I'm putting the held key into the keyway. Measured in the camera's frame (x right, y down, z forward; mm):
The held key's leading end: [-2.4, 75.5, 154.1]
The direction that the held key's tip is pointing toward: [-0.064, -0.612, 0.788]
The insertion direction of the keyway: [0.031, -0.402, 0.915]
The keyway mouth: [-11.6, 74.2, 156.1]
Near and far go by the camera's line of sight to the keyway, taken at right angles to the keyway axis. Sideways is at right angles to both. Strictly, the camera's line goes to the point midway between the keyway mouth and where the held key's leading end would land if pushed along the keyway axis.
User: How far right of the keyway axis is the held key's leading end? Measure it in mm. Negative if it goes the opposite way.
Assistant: 9.3
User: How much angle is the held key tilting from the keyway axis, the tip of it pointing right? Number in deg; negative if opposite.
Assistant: -6.5
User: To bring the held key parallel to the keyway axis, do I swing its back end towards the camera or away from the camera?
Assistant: Towards
